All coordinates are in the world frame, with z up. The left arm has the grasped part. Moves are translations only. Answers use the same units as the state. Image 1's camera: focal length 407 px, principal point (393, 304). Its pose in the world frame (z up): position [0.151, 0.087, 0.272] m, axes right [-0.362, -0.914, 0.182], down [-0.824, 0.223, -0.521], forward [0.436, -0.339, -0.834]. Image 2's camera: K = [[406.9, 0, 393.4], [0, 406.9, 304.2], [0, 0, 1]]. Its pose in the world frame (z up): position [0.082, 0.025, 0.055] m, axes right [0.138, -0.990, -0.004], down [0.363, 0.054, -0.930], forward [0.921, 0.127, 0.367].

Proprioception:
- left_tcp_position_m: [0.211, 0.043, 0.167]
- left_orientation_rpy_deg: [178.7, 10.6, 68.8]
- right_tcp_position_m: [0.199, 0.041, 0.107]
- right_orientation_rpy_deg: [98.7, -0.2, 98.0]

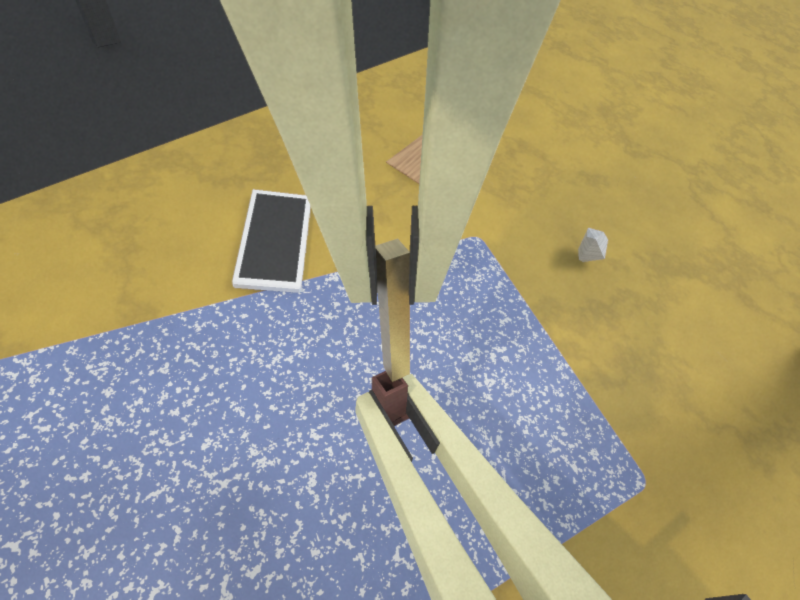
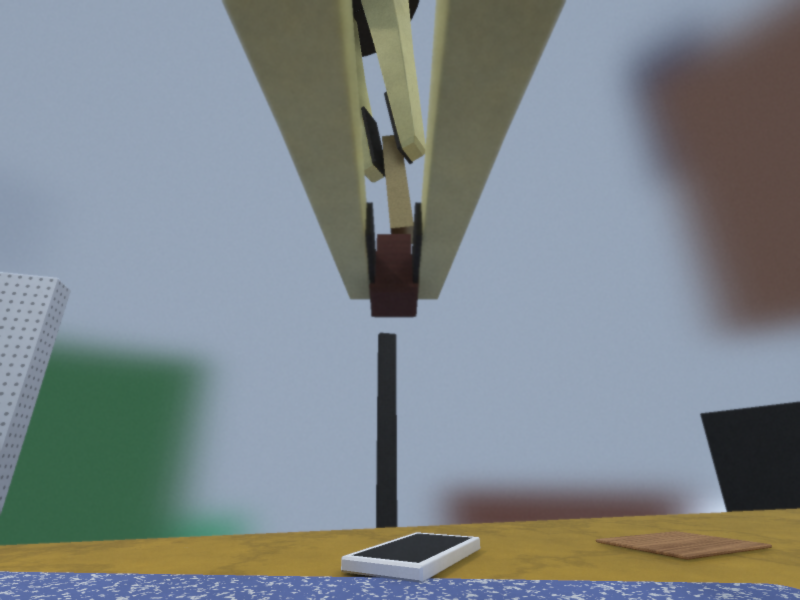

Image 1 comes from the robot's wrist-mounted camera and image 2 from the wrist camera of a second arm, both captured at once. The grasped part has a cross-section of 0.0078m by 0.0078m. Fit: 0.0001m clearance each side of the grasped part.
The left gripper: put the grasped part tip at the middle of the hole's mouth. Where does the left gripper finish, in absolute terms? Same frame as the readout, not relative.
[0.209, 0.046, 0.163]
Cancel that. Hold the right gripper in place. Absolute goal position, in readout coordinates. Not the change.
[0.199, 0.041, 0.107]
